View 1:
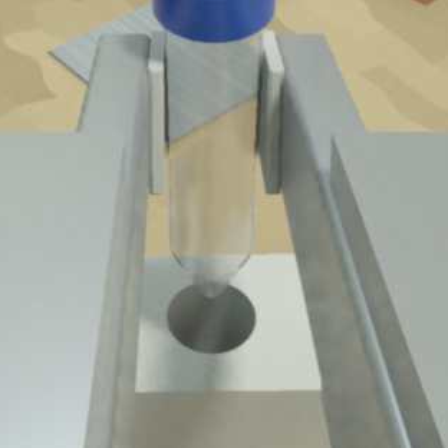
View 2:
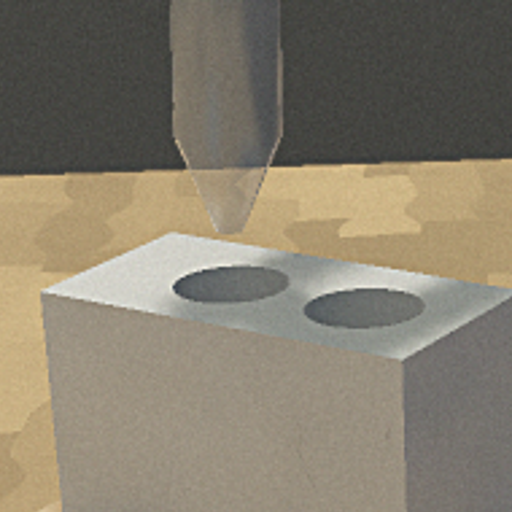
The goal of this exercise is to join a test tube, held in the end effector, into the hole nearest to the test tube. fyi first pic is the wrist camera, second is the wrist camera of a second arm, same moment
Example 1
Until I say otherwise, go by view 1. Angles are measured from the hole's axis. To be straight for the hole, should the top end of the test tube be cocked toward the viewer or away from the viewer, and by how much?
Away from the viewer, 3°
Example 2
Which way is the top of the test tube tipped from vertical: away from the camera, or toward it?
toward
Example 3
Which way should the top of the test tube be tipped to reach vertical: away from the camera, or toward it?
away
